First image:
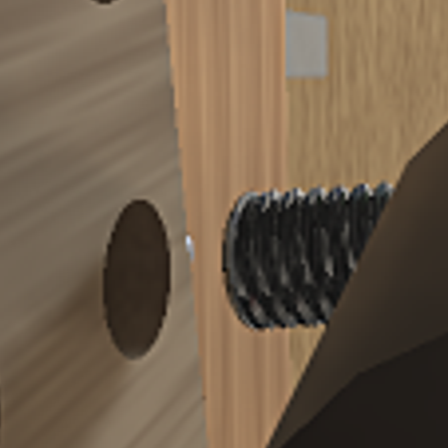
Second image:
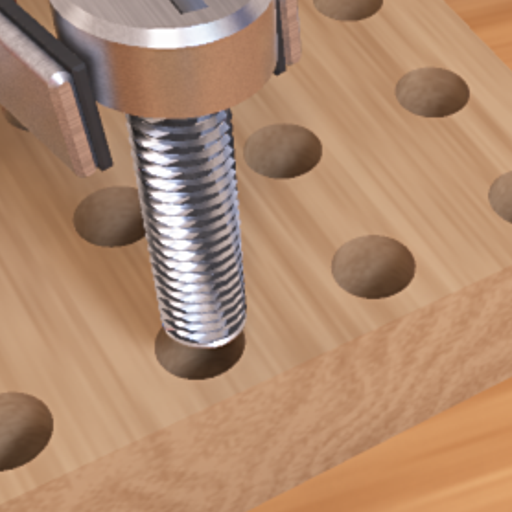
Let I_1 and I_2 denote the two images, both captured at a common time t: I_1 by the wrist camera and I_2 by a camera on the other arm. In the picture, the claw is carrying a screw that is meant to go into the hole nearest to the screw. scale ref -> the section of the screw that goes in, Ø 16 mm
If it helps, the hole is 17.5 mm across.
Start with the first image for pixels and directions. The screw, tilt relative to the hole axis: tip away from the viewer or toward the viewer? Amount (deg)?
away, 2.6 deg
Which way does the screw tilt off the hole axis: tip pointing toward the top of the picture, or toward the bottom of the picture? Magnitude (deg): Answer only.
down, 3.6 deg
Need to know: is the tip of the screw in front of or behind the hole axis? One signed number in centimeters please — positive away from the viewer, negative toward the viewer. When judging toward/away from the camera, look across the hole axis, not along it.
0.3
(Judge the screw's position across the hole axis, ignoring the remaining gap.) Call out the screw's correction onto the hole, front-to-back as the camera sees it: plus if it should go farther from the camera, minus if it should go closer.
-3 mm
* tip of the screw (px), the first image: (248, 261)
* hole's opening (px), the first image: (138, 279)
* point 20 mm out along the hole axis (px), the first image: (319, 279)
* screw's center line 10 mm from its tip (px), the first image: (336, 255)
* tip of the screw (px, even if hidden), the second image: (204, 318)
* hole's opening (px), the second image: (200, 343)
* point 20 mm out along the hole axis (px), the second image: (184, 276)
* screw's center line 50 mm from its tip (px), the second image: (176, 97)
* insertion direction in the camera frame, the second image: [-0.07, 0.54, 0.84]
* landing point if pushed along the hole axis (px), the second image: (212, 354)
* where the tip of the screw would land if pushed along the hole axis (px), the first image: (151, 260)
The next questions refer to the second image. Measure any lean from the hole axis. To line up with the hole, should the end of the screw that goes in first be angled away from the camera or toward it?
away
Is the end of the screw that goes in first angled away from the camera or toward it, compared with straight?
toward
